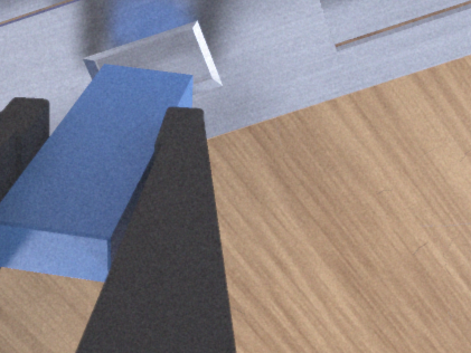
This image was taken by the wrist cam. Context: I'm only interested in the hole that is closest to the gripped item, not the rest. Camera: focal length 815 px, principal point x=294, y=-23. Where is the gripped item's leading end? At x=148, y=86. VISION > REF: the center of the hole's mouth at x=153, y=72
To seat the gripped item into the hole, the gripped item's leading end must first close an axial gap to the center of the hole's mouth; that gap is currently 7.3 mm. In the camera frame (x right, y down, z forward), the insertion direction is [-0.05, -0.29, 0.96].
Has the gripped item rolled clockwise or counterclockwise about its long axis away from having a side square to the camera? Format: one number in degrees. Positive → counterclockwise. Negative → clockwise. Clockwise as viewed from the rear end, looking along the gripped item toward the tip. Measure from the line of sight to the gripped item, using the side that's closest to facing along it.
+26
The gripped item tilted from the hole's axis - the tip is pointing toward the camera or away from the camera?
toward
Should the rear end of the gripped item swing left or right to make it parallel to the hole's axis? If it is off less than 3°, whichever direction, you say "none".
right
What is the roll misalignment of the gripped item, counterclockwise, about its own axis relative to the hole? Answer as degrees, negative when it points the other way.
-23
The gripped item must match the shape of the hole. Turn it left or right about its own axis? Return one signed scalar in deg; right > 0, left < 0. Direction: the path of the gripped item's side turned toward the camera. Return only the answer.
-23
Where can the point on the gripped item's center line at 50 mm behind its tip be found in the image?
x=55, y=241
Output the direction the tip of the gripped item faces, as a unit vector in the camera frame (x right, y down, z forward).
[0.12, -0.35, 0.93]
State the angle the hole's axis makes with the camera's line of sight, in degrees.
24°
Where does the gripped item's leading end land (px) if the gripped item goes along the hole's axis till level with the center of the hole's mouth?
x=152, y=72
